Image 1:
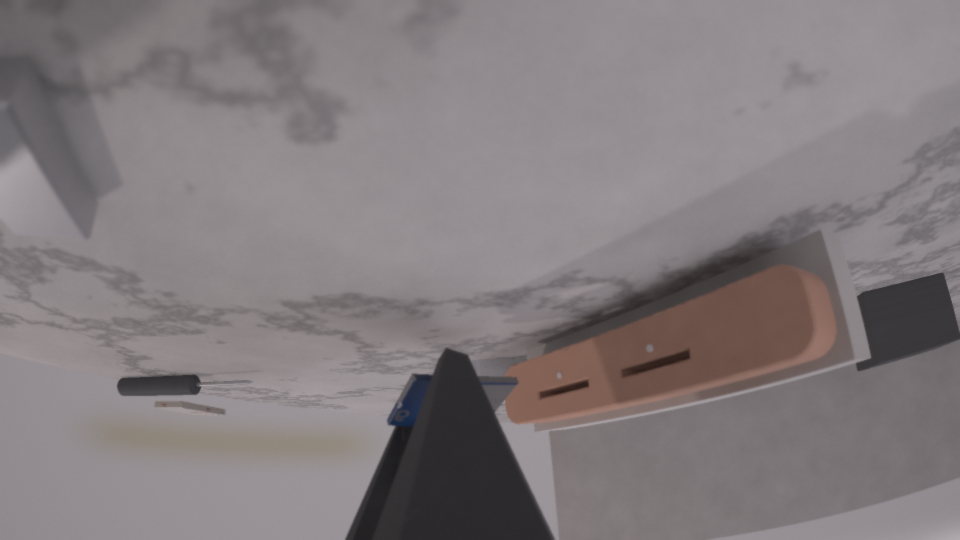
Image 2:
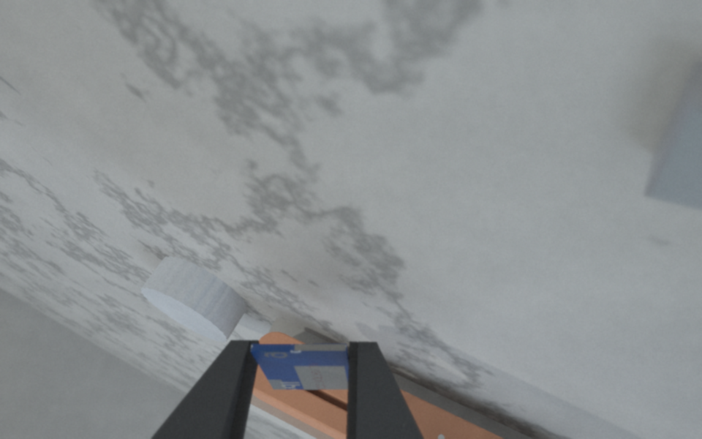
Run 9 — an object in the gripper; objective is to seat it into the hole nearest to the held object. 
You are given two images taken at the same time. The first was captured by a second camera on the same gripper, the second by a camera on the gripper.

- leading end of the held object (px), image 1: (500, 402)
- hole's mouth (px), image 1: (561, 389)
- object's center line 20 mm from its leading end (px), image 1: (438, 402)
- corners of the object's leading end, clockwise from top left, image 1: (517, 376), (519, 382), (484, 425), (483, 419)
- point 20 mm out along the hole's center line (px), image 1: (511, 390)
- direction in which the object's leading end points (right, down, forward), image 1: [0.88, 0.12, 0.45]
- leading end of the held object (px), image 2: (313, 386)
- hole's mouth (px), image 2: (330, 398)
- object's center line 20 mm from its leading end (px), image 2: (304, 363)
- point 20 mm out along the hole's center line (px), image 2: (327, 383)
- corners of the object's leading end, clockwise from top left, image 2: (274, 382), (353, 382), (353, 389), (273, 389)
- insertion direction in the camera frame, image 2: [0.00, 0.53, 0.85]
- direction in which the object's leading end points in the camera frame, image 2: [0.05, 0.57, 0.82]
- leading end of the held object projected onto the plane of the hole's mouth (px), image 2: (317, 403)
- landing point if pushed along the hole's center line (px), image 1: (556, 400)

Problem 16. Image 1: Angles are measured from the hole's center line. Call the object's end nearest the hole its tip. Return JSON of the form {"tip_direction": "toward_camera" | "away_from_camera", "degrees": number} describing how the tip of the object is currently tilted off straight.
{"tip_direction": "toward_camera", "degrees": 4}

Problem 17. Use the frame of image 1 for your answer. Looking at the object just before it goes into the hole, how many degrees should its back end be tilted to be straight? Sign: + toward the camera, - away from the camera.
+4°

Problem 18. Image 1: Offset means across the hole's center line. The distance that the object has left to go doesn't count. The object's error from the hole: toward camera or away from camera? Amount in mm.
Away from camera, 2.8 mm.

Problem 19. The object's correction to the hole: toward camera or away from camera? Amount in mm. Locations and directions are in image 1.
Toward camera, 2.8 mm.

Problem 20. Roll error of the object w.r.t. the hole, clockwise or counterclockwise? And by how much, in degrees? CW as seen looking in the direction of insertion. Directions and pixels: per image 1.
counterclockwise, 25°

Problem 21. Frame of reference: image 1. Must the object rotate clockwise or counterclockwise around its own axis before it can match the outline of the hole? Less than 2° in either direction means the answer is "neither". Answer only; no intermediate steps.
clockwise

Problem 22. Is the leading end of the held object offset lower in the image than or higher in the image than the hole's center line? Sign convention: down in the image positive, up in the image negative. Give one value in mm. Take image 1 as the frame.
3.5

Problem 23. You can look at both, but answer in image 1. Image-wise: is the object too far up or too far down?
Too far down

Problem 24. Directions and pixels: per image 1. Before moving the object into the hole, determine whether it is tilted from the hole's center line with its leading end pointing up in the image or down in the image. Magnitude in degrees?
down, 1°
